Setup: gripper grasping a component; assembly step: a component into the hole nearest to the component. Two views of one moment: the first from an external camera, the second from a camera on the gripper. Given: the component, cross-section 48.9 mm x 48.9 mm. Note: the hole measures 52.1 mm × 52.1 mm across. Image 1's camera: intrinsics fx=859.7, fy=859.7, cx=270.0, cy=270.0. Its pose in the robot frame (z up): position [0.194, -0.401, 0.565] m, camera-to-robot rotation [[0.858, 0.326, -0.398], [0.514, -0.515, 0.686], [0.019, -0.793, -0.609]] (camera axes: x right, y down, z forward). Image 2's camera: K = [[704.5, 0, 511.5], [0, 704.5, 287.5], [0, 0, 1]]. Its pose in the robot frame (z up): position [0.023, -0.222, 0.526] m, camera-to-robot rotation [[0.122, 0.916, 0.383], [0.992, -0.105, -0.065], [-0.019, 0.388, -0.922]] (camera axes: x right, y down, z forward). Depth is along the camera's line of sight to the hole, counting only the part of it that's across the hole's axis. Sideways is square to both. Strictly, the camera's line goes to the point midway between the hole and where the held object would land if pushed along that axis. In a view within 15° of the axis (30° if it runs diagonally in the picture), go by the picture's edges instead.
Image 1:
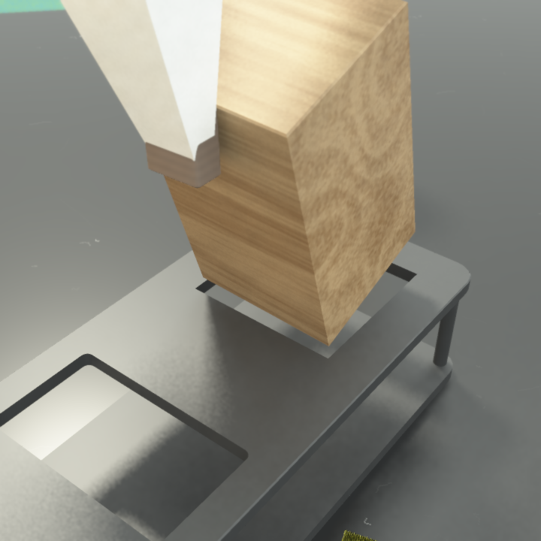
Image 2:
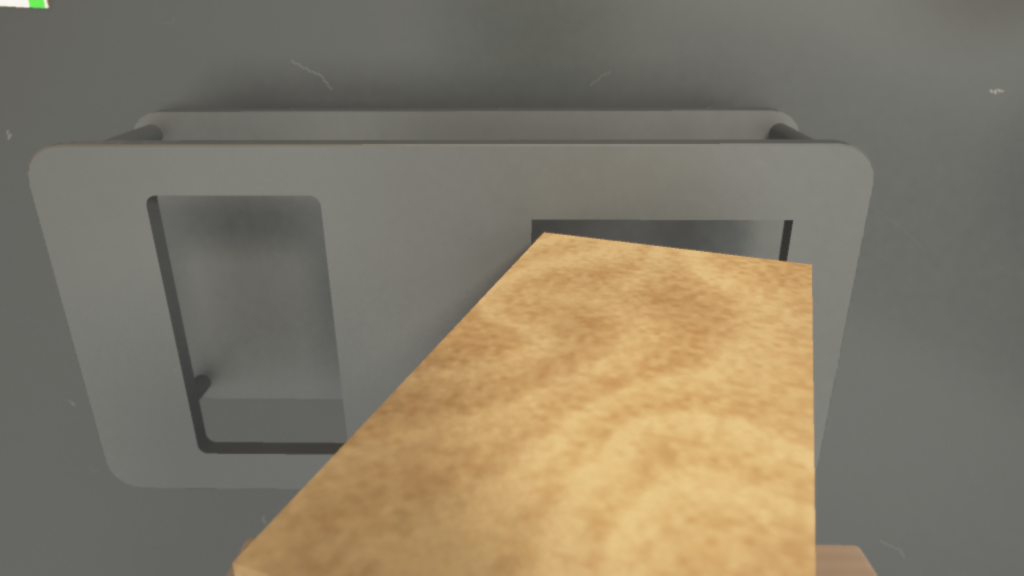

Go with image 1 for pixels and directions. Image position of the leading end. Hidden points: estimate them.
(308, 255)
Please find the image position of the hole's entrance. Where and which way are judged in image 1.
(307, 281)
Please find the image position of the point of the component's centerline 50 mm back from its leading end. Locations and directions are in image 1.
(286, 148)
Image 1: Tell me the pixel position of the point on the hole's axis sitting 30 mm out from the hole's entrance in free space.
(312, 204)
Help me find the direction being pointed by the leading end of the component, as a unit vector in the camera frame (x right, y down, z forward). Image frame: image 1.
[0.15, 0.57, 0.81]
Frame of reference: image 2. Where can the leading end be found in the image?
(660, 360)
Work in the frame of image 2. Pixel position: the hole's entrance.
(652, 336)
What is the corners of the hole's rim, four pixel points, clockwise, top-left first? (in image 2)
(531, 219), (793, 219), (759, 439), (530, 437)
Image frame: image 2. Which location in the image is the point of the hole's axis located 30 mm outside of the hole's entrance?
(680, 414)
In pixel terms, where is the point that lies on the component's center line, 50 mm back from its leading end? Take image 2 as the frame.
(596, 534)
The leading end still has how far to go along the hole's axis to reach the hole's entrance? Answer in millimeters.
10.6 mm
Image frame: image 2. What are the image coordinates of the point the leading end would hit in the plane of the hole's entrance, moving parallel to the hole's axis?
(651, 336)
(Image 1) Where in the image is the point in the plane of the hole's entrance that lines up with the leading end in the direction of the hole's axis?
(307, 281)
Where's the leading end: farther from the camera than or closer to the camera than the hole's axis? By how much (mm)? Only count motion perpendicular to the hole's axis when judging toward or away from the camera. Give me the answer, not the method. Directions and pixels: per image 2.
closer, 0.1 mm
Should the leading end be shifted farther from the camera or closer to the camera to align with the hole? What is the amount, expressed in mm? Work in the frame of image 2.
farther, 0.1 mm
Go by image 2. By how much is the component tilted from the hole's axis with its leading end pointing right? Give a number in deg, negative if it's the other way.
+19
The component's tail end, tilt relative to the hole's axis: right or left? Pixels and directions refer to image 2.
left
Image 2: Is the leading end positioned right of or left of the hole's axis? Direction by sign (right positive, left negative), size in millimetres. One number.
-0.2
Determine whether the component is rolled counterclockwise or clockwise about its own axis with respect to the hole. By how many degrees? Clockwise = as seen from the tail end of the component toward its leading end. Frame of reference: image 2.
0 degrees
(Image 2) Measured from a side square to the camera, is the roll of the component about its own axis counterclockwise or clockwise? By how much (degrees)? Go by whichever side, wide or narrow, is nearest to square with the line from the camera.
counterclockwise, 12 degrees
